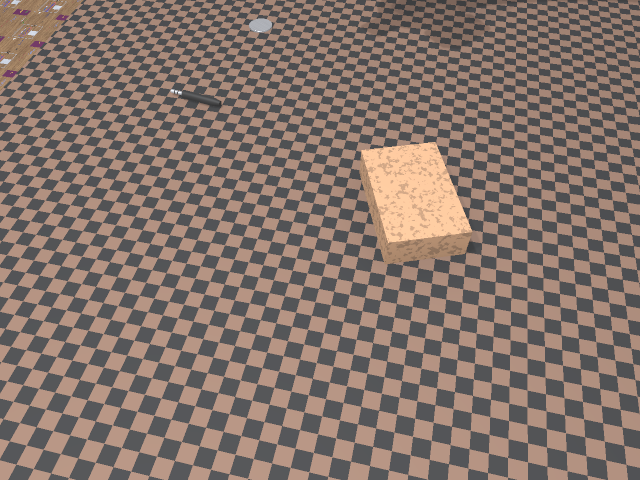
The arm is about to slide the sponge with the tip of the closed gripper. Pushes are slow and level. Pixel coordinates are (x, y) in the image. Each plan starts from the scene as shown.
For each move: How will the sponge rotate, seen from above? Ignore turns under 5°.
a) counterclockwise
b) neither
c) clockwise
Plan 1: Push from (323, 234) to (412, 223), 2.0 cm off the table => a
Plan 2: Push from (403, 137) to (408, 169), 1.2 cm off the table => b
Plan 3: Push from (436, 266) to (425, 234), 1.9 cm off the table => b
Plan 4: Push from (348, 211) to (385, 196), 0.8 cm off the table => c
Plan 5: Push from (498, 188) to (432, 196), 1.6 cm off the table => b
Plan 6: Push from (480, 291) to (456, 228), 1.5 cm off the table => a
